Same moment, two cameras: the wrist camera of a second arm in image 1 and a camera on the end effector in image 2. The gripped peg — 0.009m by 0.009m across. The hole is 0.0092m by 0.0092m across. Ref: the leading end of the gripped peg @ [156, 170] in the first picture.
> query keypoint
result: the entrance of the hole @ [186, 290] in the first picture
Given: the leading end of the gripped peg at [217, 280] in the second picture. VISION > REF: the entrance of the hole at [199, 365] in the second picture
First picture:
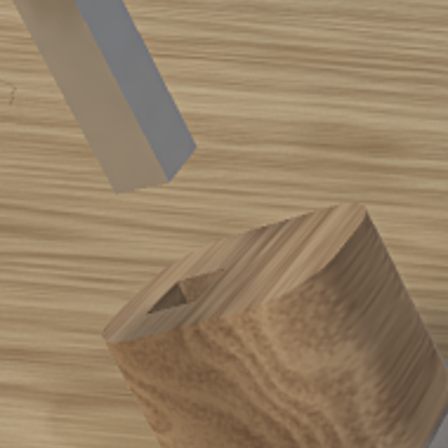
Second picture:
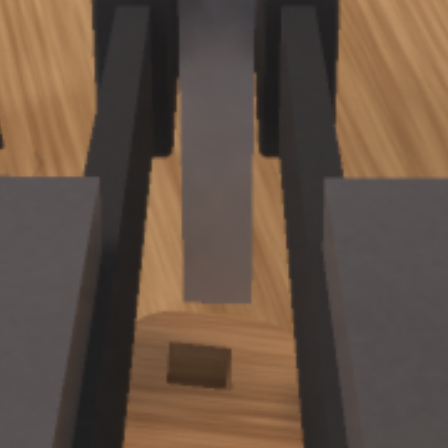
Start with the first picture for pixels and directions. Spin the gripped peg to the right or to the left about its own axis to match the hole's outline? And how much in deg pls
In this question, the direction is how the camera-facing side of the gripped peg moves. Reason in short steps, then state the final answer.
Across its tip, its midline runs from [130, 176] to [183, 164]
Matched to the hole, that would run from [130, 176] to [183, 164]
So it's rolled about 0°
Final answer: 0°

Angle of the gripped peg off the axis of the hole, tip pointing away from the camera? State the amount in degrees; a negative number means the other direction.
+9

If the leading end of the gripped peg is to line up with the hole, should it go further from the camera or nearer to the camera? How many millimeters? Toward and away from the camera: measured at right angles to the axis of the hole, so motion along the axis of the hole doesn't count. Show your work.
The first picture: tip at [156, 170], hole at [186, 290]
The second picture: tip at [217, 280], hole at [199, 365]
Let g be the gap along the axis, d the offset away from the first picture's camera, and s the offset to the right in the first picture
s ≈ 4.1 mm
In the first picture it looks 16.0 mm out along the axis: 0.96 g + 0.28 d = 16.0
In the second picture it looks 0.8 mm across the axis (right is positive): 0.72 d + 0.69 s = 0.8
Solving: g = 17.5 mm, d = -2.8 mm
Final answer: 2.8 mm further

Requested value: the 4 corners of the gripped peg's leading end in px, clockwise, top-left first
[145, 158], [197, 147], [169, 183], [115, 194]

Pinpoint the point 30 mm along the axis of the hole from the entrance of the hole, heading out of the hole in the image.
[86, 100]

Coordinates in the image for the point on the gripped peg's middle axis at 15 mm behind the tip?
[107, 75]

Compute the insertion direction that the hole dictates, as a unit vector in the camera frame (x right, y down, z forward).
[0.45, 0.88, 0.12]

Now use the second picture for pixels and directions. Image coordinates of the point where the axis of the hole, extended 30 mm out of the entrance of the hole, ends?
[225, 178]

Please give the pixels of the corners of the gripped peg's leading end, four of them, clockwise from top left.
[185, 258], [250, 258], [251, 303], [183, 302]

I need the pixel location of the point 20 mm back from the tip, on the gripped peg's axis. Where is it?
[217, 154]

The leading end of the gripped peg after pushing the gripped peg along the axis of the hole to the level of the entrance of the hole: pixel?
[202, 388]

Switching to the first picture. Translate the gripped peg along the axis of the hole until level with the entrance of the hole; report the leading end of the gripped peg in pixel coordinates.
[215, 281]
